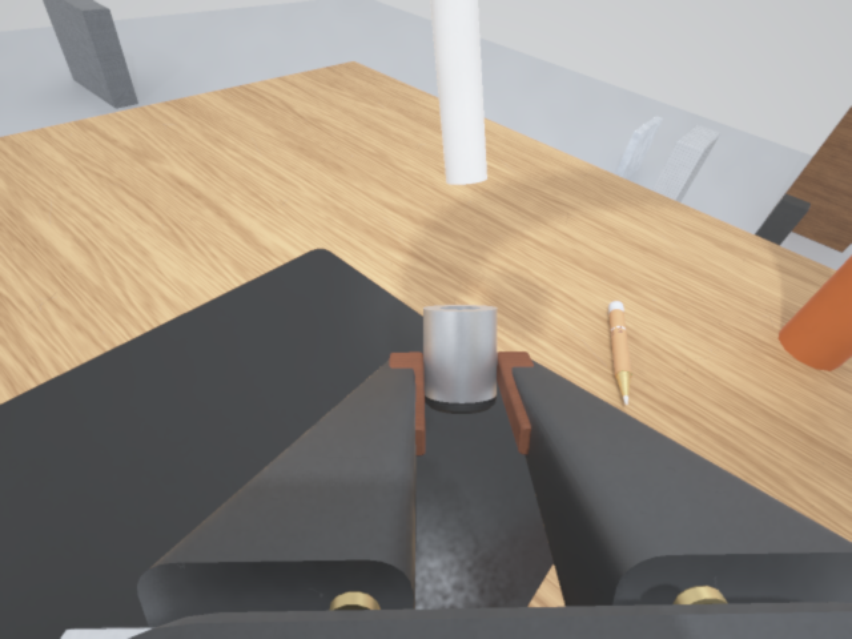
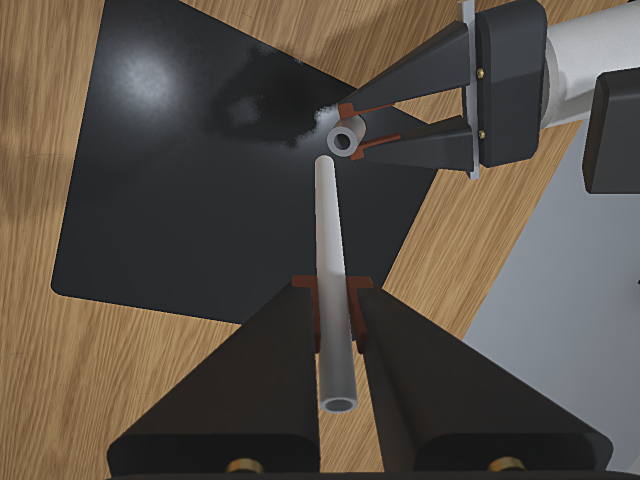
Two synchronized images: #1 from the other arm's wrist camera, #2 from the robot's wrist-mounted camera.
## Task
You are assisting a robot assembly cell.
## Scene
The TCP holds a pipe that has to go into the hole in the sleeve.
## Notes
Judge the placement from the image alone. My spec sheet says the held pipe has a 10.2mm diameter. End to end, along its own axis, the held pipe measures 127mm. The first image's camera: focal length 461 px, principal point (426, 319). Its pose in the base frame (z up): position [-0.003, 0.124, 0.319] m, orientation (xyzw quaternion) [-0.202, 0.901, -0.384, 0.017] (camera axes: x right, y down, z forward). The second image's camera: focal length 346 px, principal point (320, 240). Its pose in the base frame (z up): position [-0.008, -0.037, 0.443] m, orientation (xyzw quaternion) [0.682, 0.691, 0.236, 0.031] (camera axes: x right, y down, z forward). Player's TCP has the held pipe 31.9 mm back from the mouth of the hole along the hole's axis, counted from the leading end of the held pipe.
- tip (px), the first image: (466, 180)
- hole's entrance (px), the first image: (460, 307)
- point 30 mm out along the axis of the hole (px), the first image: (460, 188)
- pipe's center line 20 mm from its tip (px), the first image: (460, 91)
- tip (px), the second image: (324, 164)
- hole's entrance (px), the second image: (342, 142)
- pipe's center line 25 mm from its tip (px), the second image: (325, 189)
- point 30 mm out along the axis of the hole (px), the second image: (326, 165)
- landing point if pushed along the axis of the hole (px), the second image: (340, 139)
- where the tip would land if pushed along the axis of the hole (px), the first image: (466, 307)

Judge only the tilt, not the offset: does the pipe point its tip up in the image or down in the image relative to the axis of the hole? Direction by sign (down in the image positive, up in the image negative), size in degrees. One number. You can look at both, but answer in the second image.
0

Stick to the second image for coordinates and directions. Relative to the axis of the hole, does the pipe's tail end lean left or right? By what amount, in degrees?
20° right

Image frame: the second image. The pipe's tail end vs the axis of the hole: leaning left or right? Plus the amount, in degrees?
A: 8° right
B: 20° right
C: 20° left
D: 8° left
B

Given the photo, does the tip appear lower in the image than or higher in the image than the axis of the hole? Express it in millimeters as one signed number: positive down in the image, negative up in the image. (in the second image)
-1.5

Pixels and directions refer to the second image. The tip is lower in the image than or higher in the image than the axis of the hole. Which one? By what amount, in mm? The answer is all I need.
1.5 mm higher

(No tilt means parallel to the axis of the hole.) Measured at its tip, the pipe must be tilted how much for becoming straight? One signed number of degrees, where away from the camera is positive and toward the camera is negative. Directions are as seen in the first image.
-19°
